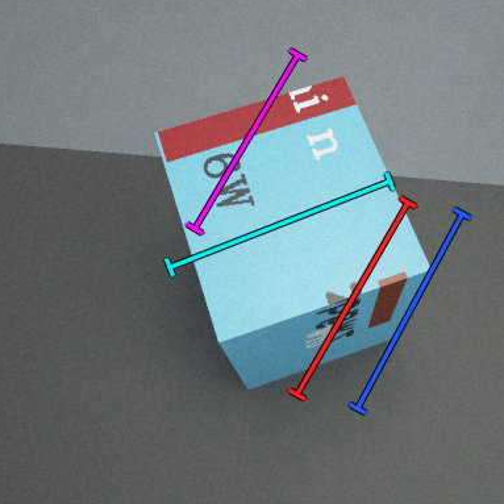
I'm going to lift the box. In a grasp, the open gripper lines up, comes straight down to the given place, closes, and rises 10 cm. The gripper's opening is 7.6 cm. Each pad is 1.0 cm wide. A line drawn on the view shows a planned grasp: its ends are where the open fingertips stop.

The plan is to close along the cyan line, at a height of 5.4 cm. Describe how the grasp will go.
It's held firmly, and lifts cleanly.
